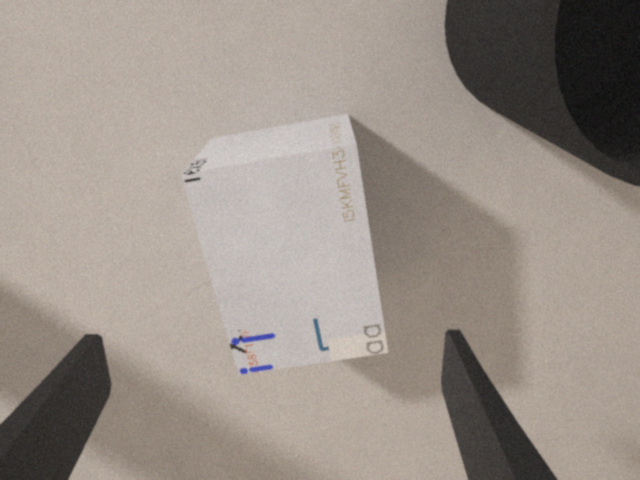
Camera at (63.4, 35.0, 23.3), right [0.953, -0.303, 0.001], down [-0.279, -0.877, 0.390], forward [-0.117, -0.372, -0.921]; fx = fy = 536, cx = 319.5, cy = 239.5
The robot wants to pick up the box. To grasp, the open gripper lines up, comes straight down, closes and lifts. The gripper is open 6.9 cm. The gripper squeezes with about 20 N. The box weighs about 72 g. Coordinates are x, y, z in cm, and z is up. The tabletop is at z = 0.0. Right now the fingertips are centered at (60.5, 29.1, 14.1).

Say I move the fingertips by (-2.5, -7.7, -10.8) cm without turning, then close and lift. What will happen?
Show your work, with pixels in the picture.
Open fingertips: (222, 367) and (375, 365)
Their height above the table: 3.3 cm
Way in: clear.
Between the pads: nothing. They close 0.6 cm to the side of it.
Answer: The fingers miss it, and close on air.
